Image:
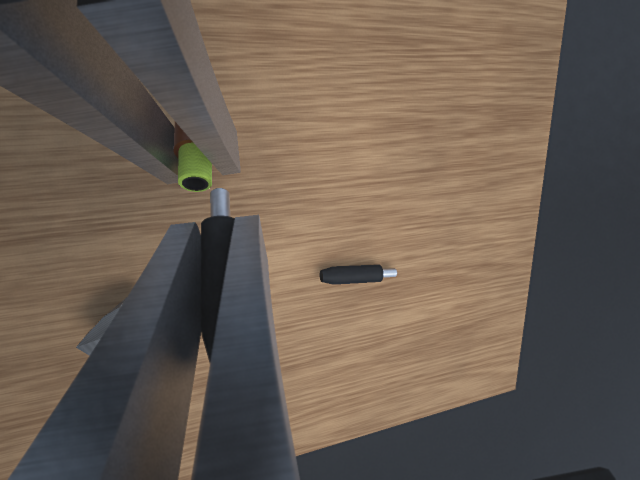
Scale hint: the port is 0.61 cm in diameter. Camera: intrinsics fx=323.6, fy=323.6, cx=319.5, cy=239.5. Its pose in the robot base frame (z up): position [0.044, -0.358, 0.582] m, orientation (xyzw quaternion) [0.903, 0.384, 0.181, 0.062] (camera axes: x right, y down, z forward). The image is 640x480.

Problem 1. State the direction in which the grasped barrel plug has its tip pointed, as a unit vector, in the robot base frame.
[-0.56, 0.54, -0.63]
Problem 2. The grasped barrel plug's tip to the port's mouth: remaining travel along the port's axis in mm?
6.6 mm
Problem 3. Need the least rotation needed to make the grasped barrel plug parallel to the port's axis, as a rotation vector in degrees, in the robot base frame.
[0, 0, 0]
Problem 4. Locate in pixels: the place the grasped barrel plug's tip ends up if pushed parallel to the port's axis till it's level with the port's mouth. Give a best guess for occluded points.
(219, 172)
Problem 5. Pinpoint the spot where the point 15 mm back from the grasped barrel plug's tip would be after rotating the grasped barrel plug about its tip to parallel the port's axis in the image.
(221, 237)
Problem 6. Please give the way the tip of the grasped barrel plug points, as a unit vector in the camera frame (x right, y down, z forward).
[-0.14, -0.91, 0.39]
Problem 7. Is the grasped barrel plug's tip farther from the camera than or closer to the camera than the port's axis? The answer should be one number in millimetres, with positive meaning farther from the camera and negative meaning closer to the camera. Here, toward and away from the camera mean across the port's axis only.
-6.6
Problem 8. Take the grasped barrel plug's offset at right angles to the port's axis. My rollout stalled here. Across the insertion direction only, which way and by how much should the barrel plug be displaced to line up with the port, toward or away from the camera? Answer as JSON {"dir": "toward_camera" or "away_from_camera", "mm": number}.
{"dir": "away_from_camera", "mm": 6.6}
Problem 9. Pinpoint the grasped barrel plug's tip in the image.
(219, 191)
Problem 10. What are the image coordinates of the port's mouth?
(195, 183)
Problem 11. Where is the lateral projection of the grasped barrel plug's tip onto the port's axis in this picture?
(195, 202)
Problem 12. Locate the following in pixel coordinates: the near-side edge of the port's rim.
(194, 178)
